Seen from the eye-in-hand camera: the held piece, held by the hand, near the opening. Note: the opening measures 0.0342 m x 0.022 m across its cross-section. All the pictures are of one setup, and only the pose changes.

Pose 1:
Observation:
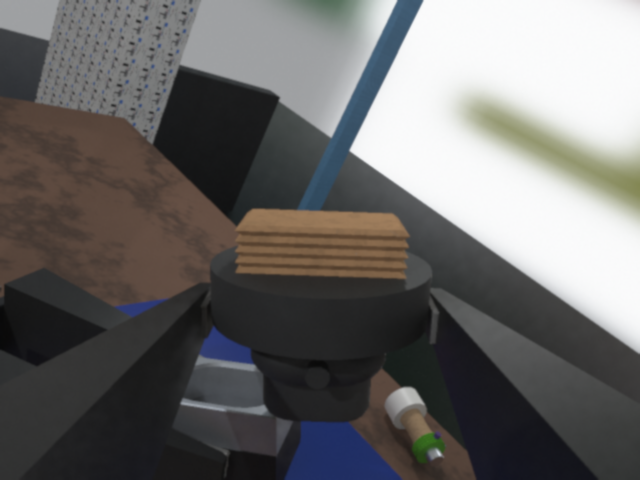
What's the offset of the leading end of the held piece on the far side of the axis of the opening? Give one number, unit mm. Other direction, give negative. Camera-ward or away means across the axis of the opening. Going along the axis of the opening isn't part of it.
-17

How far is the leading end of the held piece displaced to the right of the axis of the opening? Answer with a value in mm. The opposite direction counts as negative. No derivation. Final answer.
26

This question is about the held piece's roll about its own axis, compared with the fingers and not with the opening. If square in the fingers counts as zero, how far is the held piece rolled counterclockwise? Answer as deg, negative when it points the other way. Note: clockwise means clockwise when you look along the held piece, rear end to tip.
0

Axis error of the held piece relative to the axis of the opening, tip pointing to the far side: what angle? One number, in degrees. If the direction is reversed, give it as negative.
0

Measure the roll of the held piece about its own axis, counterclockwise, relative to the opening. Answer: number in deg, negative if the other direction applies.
13

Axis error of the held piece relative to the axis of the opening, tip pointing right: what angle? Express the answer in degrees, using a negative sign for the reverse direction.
-1
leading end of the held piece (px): [316, 404]
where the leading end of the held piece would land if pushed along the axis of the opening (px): [316, 412]

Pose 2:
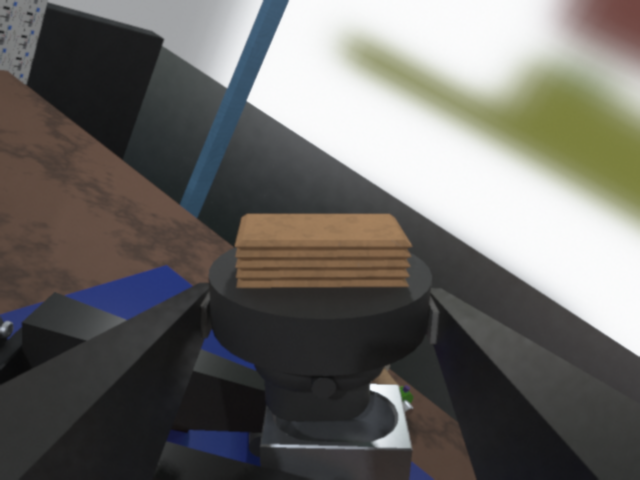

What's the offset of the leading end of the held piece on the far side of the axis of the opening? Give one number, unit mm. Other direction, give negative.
3

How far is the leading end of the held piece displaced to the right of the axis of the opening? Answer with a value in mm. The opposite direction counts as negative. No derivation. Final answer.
-5

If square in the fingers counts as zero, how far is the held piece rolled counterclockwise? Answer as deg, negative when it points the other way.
4

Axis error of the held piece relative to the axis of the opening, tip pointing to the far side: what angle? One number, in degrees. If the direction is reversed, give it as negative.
0

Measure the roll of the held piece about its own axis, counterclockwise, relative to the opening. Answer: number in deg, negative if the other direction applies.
4

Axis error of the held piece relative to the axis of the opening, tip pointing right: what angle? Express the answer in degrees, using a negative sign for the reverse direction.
0
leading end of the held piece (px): [317, 401]
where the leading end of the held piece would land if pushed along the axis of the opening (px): [317, 404]

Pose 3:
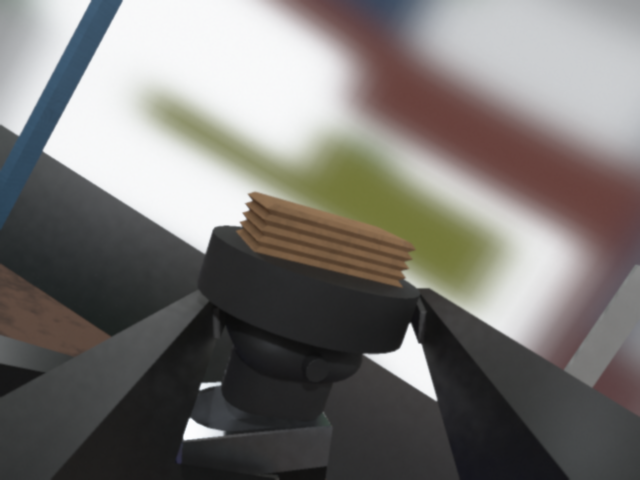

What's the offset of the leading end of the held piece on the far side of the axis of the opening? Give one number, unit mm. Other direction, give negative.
-3

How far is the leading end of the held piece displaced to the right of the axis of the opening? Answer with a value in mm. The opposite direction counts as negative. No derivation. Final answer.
6

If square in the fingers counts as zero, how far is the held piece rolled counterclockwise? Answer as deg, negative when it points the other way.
21

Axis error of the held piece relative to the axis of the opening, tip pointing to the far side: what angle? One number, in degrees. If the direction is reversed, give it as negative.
-4

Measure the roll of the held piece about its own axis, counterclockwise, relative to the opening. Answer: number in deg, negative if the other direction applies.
0

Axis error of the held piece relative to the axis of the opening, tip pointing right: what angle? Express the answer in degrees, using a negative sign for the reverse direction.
-11
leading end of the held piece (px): [272, 401]
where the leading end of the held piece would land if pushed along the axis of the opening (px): [270, 411]
